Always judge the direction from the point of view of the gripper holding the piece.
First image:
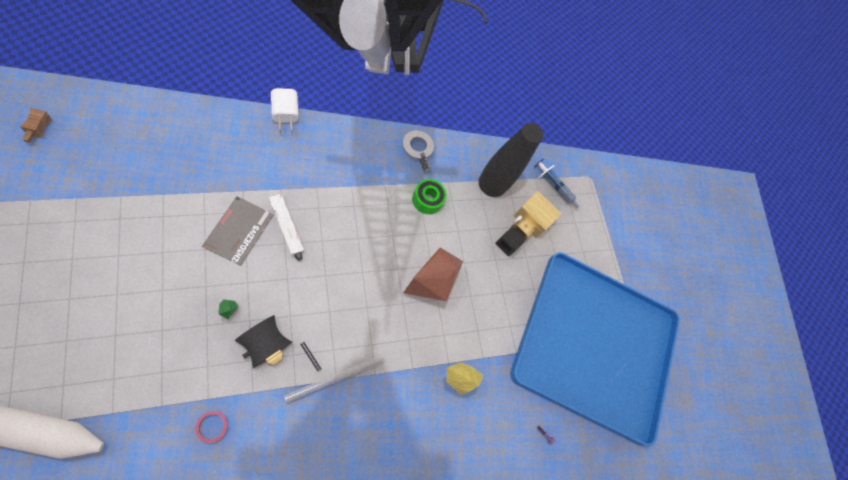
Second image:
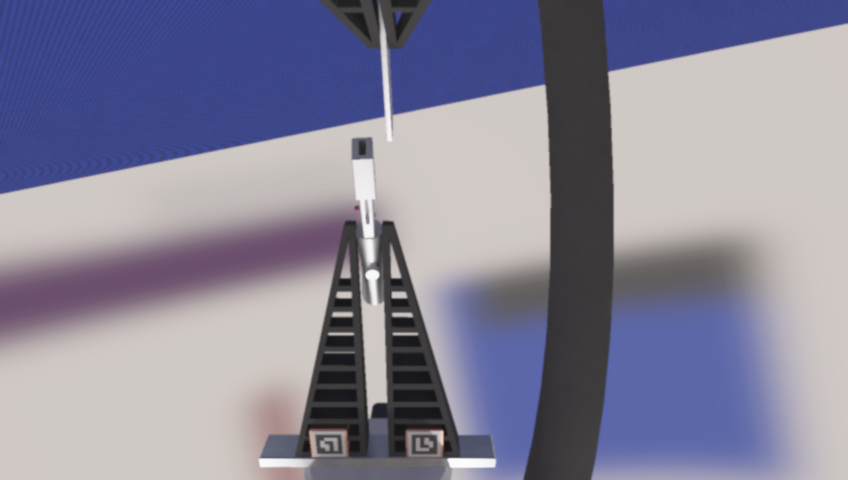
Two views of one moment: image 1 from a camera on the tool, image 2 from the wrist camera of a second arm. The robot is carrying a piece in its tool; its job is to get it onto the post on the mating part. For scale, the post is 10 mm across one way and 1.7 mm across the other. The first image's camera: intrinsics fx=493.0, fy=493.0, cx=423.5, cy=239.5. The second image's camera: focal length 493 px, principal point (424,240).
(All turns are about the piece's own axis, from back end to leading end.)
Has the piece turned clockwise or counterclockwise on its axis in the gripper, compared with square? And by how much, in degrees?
6° clockwise

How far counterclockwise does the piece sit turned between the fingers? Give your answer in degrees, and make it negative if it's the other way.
-6
